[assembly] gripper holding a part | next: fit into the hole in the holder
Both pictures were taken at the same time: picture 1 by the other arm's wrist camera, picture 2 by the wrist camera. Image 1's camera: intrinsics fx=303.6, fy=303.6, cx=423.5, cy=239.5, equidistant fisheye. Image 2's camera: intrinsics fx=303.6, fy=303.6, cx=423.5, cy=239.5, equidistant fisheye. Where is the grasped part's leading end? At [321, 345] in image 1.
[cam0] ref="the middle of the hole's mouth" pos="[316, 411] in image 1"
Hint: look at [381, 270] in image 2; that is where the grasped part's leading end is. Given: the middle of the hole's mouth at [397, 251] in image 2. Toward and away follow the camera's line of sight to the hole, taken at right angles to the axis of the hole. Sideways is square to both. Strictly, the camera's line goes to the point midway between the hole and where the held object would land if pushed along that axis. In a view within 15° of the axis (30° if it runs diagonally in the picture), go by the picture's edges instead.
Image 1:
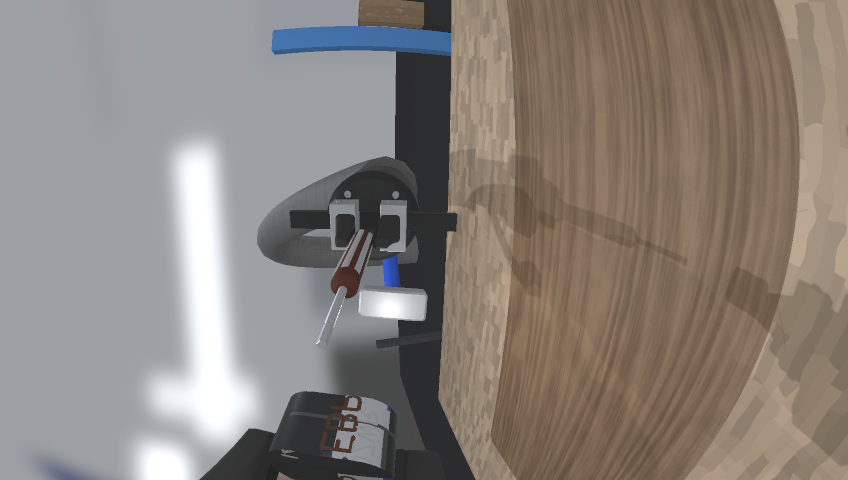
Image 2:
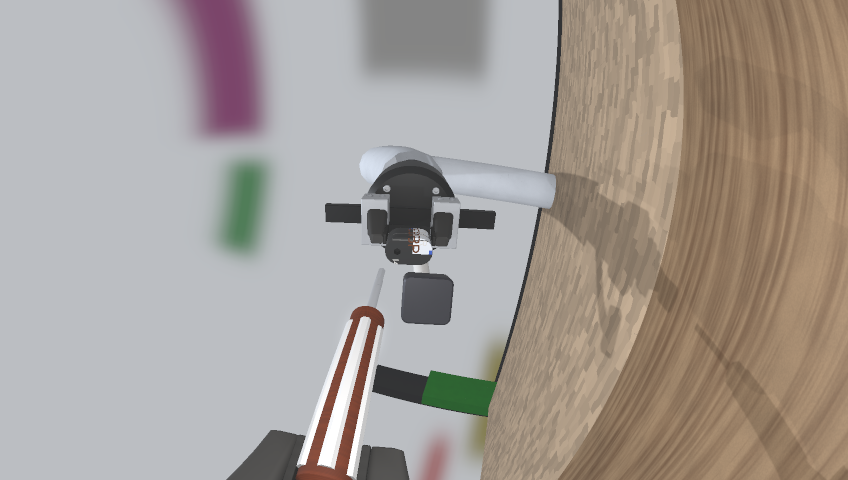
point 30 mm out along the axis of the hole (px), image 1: [341, 335]
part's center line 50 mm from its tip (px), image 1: [349, 274]
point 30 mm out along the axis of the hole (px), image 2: [393, 278]
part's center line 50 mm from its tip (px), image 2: [361, 341]
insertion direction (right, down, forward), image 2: [-0.03, -0.36, 0.93]
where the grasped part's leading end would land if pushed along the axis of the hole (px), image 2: [386, 248]
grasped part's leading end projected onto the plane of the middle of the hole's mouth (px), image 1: [295, 411]

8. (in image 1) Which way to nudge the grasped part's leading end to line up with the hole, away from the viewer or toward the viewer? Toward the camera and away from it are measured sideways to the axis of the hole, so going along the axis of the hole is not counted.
toward

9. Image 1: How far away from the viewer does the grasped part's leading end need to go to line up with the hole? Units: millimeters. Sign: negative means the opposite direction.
-4

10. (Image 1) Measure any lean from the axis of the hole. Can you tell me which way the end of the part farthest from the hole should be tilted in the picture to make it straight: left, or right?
Right

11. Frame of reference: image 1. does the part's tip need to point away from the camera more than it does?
yes

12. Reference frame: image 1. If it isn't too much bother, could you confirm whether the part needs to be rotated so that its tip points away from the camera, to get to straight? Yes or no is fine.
Yes

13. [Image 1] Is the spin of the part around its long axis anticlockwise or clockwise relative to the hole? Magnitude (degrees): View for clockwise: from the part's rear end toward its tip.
Can't tell exactly from this view: somewhere between 25° clockwise and 5° anticlockwise. I'd look again from closer, or from another side.
